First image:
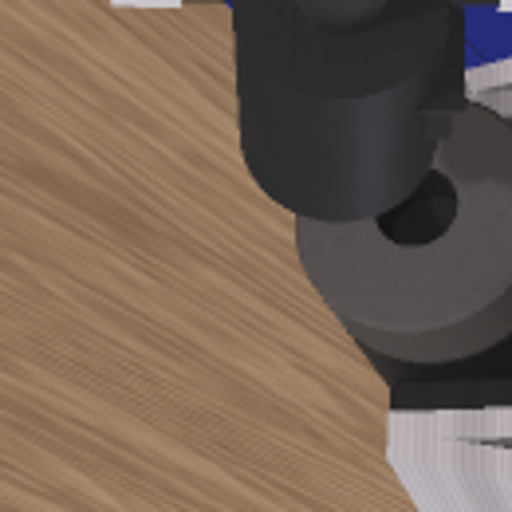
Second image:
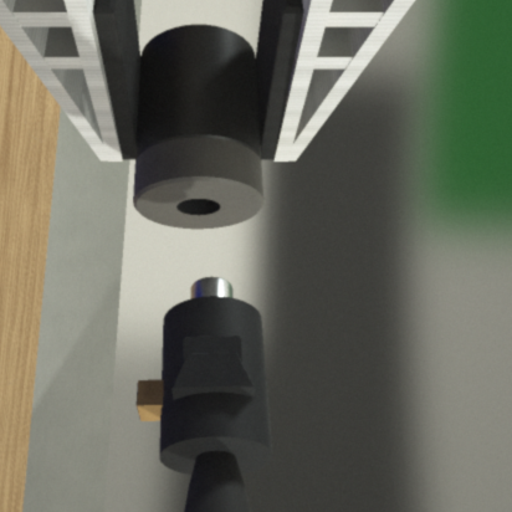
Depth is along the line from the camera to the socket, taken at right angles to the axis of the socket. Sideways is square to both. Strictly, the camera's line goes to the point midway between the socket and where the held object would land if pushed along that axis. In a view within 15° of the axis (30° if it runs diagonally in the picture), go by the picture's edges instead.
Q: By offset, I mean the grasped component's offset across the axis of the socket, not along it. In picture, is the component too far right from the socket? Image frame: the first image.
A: No
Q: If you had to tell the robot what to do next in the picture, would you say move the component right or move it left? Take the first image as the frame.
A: I'd say move it right.
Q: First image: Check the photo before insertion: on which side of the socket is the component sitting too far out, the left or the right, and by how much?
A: The left, 2.9 mm
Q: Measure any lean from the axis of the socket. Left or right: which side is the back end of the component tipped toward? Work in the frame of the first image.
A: Right
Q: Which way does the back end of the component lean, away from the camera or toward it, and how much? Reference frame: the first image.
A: Toward the camera, 9.0 degrees.
